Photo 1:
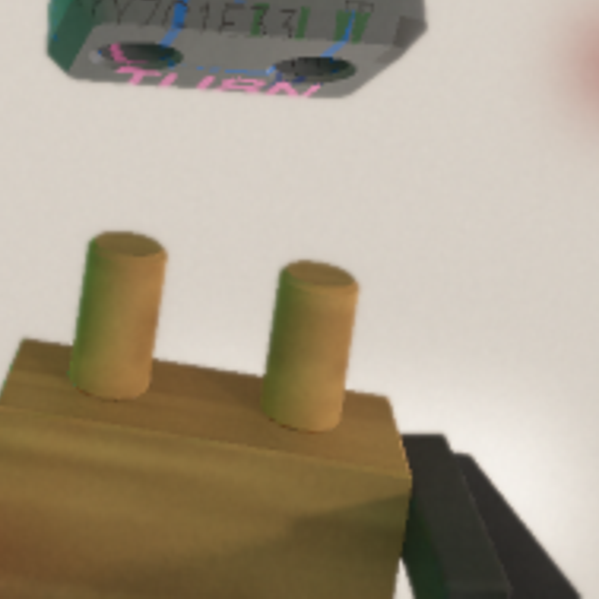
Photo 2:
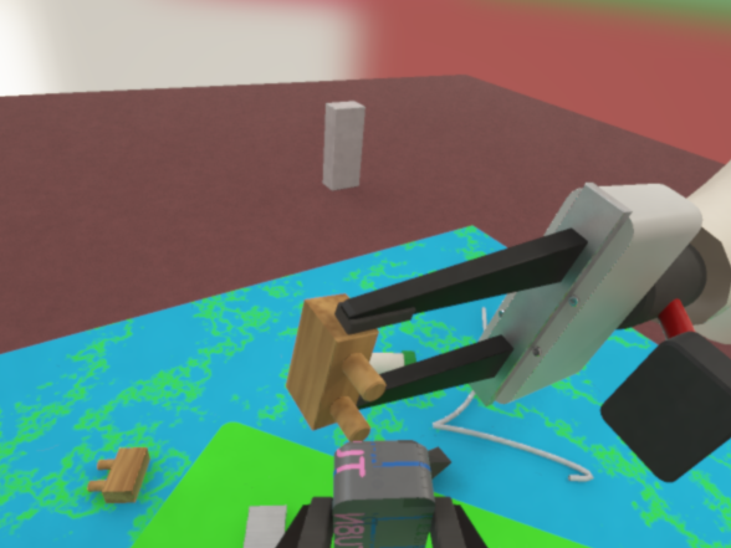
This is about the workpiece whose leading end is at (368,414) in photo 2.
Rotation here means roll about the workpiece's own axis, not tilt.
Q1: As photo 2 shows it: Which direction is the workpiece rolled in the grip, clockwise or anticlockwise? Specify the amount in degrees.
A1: 2.2° clockwise

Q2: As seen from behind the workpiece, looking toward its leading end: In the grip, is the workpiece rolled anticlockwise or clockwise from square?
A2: anticlockwise

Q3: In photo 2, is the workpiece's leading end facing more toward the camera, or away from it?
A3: toward

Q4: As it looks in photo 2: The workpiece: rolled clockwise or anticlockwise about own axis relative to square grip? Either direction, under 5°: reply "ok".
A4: ok
